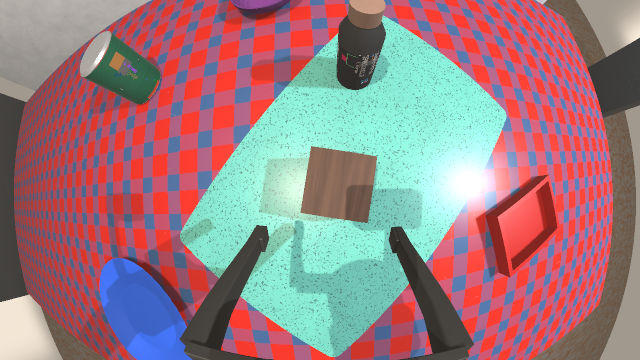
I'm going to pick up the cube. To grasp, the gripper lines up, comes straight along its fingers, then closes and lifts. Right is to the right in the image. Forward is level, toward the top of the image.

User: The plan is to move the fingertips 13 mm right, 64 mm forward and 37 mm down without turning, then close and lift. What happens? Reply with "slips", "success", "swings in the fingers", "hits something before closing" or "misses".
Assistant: slips
